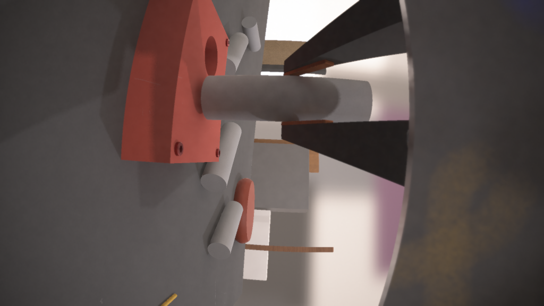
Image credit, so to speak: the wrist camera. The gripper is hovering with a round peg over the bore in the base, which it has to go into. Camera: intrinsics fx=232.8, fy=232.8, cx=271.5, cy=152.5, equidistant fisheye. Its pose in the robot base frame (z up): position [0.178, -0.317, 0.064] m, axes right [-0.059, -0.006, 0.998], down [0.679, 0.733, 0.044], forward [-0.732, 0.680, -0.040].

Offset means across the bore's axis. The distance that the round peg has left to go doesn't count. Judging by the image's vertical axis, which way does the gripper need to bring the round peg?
Up

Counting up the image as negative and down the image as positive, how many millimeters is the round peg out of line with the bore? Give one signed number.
+21 mm

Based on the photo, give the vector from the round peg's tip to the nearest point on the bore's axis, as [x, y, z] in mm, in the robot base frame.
[-23.2, -13.2, 0.0]

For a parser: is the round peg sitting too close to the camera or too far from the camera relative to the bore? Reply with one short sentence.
It is too close to the camera.

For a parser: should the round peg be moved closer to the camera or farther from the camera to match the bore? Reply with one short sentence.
It should be moved farther from the camera.

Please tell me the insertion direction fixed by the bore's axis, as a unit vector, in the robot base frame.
[0.00, 0.00, -1.00]

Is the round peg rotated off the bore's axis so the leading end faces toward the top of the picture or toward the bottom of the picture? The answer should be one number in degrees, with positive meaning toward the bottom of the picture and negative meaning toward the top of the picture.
1

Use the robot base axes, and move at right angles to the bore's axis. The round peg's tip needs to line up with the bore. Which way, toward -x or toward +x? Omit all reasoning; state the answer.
-x

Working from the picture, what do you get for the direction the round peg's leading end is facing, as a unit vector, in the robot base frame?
[-0.03, 0.03, -1.00]

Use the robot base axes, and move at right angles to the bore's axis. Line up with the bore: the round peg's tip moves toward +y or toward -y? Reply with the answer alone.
-y

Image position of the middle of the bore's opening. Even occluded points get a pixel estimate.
[211, 56]

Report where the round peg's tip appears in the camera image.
[209, 97]

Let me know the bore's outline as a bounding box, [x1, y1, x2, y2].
[204, 36, 217, 77]

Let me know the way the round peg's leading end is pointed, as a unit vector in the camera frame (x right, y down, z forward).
[-1.00, -0.05, 0.08]

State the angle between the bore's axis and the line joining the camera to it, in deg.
72°

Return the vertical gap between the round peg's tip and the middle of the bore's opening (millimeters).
4 mm

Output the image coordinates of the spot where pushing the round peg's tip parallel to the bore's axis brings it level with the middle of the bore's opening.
[202, 97]
